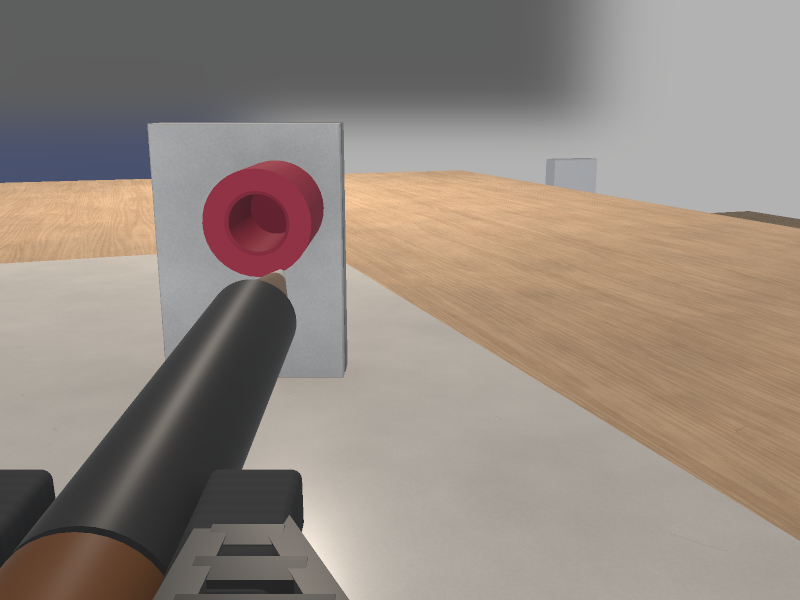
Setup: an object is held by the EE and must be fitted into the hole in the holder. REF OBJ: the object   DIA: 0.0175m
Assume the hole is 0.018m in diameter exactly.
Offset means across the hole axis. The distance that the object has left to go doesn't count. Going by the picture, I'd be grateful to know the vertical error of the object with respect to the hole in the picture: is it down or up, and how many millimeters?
Down, 5.0 mm

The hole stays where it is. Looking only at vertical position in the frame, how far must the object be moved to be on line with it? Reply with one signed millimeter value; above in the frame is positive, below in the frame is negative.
+5.0 mm

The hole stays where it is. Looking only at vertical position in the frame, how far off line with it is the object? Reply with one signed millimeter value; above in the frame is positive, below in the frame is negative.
-5.0 mm

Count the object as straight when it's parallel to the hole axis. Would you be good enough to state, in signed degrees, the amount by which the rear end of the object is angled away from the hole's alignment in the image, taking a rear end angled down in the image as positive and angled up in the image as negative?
+3°

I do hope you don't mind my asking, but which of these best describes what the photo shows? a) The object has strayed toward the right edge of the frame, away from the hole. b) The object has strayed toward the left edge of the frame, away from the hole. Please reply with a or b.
a

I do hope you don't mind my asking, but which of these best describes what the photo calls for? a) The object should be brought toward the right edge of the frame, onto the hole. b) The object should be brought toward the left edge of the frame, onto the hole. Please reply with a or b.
b
